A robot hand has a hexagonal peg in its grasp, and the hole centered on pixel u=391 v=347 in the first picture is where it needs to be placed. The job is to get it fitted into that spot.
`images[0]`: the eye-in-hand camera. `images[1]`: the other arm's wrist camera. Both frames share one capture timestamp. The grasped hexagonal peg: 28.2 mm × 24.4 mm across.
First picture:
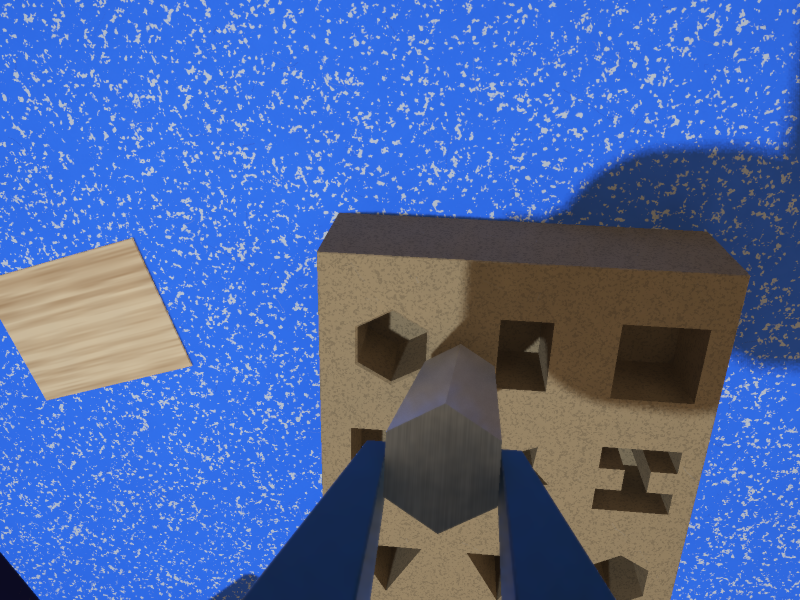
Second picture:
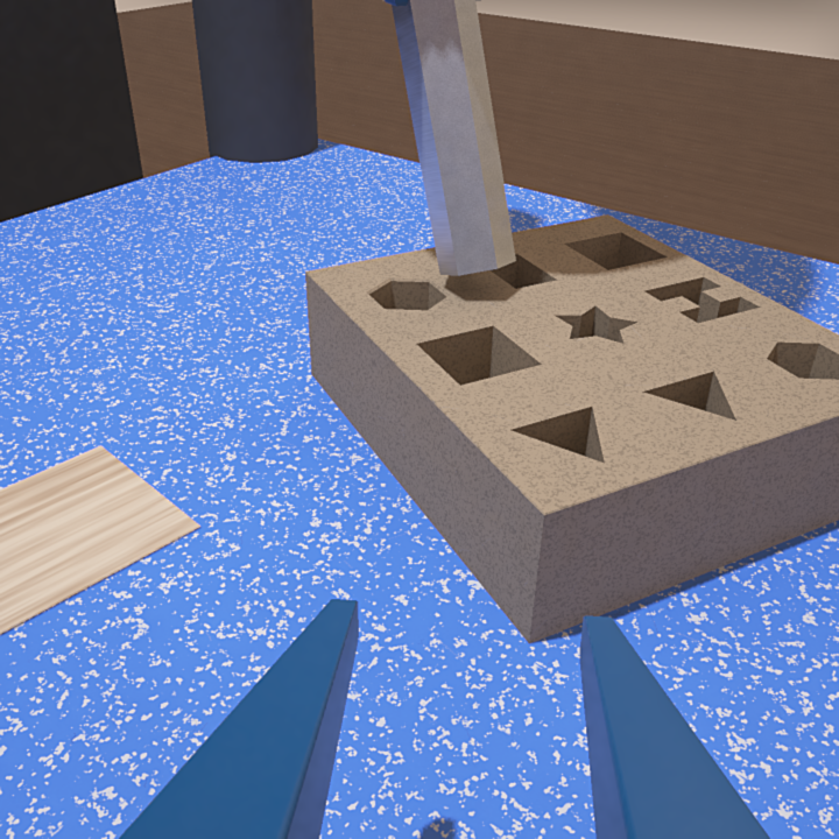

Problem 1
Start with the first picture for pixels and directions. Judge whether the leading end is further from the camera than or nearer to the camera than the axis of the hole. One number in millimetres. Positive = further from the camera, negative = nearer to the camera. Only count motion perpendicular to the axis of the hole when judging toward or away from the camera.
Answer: 6

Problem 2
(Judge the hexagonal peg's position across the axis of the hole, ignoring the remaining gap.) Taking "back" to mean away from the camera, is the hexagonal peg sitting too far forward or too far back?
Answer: too far back

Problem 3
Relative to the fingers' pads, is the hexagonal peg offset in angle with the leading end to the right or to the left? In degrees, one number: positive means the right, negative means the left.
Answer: 2

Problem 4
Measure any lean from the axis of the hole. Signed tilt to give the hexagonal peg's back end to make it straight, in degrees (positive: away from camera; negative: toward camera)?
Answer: +20°

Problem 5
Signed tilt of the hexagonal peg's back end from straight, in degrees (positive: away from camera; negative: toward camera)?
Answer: -20°

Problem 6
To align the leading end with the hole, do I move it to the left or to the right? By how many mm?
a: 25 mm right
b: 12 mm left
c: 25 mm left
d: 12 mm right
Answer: c

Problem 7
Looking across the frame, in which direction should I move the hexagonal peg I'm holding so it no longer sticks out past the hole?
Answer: To the left.

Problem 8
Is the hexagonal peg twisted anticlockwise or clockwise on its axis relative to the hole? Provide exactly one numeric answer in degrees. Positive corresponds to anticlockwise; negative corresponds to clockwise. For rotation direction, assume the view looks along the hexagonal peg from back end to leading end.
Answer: 0

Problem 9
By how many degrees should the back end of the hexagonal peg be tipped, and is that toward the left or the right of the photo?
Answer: 4°, toward the right.
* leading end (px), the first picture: (458, 383)
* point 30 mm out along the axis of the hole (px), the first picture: (382, 391)
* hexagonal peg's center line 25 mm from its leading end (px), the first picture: (455, 397)
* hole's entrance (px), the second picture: (407, 293)
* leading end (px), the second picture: (477, 267)
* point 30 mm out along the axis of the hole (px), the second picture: (408, 214)
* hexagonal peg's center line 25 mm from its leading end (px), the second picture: (466, 198)
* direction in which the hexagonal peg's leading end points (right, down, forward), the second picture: [0.19, 0.94, 0.28]
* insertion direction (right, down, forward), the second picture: [-0.01, 0.83, 0.55]
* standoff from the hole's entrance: 9 mm
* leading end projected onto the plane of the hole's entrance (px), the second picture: (476, 289)
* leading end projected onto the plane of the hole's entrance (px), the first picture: (458, 371)
